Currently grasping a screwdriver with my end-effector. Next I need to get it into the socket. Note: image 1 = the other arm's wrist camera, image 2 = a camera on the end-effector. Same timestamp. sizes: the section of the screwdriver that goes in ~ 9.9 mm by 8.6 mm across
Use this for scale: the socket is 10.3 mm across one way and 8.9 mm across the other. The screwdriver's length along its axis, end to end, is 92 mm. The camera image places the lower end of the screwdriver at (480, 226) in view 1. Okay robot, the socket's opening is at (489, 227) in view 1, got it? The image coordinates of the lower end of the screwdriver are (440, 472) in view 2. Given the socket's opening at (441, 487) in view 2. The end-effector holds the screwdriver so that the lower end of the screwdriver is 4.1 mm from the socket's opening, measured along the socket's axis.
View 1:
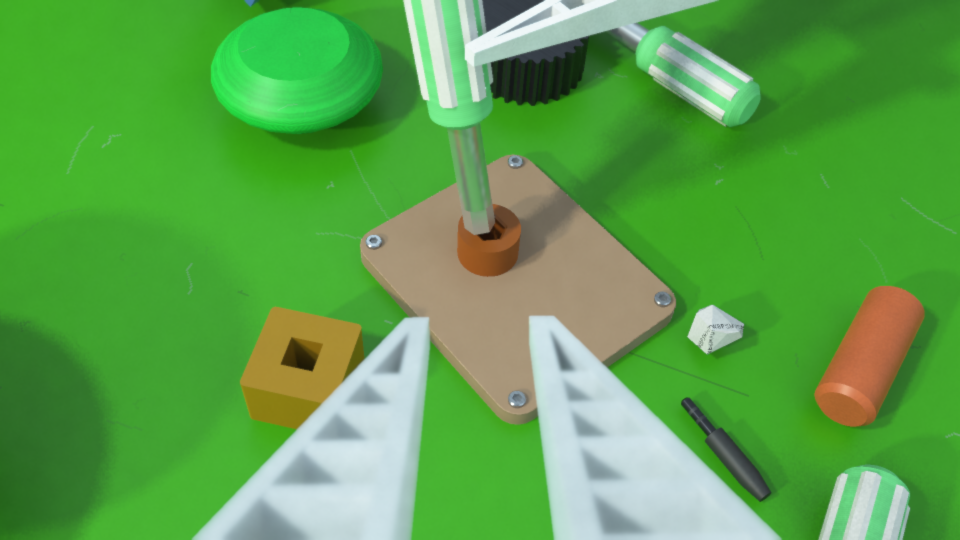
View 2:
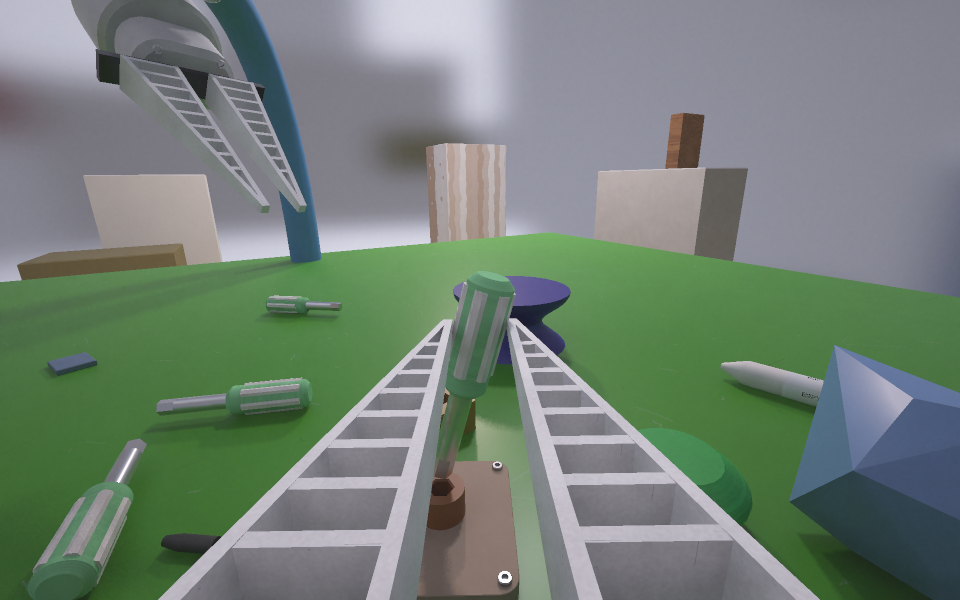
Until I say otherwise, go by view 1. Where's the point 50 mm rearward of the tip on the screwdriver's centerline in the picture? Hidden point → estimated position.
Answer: (458, 91)
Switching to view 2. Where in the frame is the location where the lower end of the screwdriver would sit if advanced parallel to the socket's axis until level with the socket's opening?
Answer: (441, 480)
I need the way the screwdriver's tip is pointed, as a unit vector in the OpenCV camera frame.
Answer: [-0.25, 0.93, 0.27]
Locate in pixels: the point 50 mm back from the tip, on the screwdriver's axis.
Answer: (467, 372)
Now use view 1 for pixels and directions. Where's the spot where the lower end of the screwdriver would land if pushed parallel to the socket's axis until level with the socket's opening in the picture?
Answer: (479, 234)
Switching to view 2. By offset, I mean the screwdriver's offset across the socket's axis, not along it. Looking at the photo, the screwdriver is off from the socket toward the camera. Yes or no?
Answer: No
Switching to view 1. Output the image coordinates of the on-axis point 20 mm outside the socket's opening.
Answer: (492, 186)
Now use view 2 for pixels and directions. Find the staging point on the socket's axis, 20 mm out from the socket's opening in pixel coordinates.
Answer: (439, 447)
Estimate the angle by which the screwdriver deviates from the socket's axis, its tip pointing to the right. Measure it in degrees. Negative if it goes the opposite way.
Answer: -15
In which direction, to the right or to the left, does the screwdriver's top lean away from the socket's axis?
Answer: Right
